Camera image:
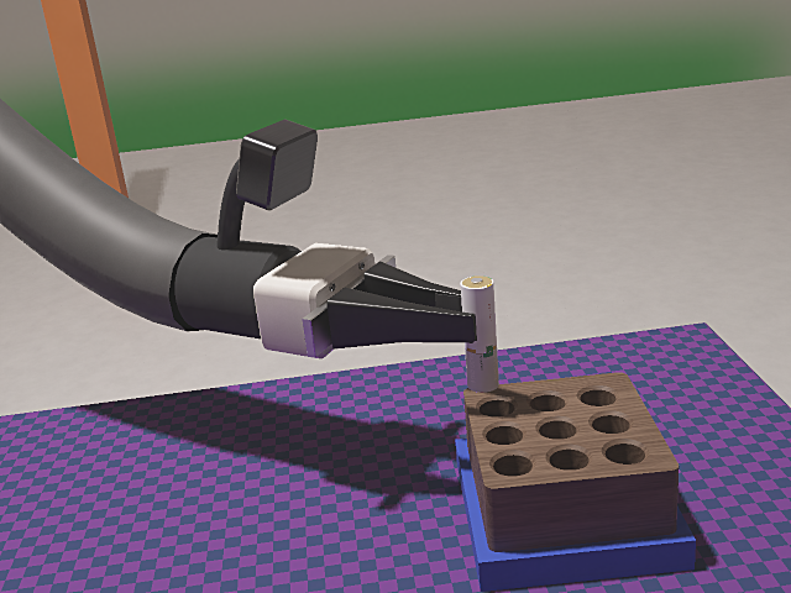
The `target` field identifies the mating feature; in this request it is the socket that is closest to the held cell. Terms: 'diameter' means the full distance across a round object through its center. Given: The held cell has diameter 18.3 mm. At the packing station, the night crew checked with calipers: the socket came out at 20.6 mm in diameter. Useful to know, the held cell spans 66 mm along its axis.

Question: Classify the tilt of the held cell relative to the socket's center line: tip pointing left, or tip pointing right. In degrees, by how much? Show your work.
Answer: Tip at (483, 385)
50 mm back along its center line: (478, 306)
If it were straight, that would be at (478, 306)
The difference has a component of 0.0 px left
At about 1.8 px/mm, that's 0.0 / 1.8 = 0.0 mm
Its top leans asin(0.0 / 50) = 0° that way
Final answer: 0 degrees
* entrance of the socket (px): (496, 405)
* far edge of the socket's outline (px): (496, 397)
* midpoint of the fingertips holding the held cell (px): (482, 320)
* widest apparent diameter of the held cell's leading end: 32 px
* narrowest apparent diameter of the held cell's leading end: 15 px
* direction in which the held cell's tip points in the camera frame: [0.09, 0.91, 0.40]
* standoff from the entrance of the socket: 14.6 mm
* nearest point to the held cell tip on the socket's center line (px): (495, 384)
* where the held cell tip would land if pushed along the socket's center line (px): (484, 407)
